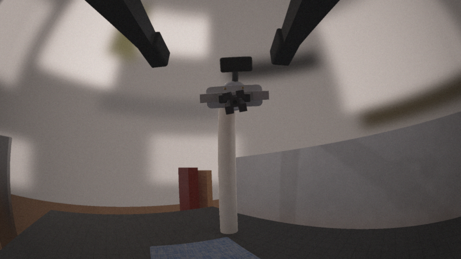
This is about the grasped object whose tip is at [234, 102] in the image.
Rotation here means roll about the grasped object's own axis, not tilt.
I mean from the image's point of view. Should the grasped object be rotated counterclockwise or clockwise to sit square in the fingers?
Clockwise
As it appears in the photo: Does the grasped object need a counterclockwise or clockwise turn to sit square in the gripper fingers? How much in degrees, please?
Clockwise, 8 degrees
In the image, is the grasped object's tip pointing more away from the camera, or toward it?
Toward
